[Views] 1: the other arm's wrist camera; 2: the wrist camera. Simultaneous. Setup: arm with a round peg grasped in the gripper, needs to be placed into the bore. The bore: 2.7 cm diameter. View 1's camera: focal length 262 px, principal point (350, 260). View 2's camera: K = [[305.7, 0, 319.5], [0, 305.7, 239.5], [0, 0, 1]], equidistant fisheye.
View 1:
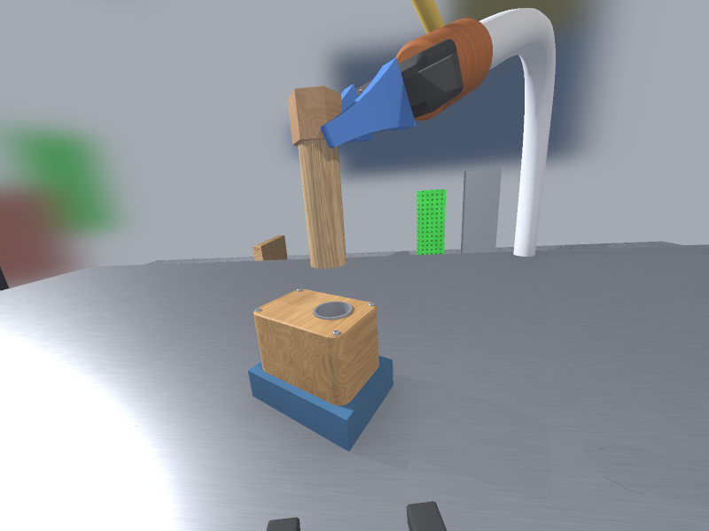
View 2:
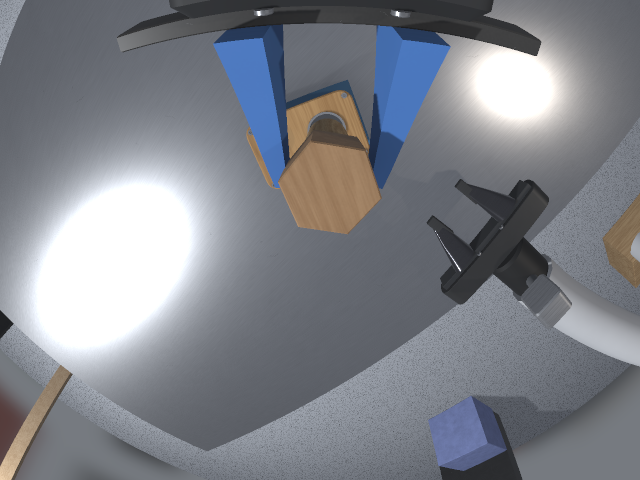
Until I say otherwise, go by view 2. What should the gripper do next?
It's lined up and straight, so push it straight in.
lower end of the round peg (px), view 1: (328, 263)
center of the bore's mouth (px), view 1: (332, 309)
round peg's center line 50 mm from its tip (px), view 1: (322, 194)
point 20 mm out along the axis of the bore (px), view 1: (330, 284)
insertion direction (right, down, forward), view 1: [0.06, 0.97, 0.25]
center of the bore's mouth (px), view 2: (326, 130)
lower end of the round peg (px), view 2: (327, 137)
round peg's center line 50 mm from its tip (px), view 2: (328, 152)
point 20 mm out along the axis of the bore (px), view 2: (327, 134)
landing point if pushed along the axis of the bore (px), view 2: (326, 130)
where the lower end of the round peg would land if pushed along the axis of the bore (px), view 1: (332, 309)
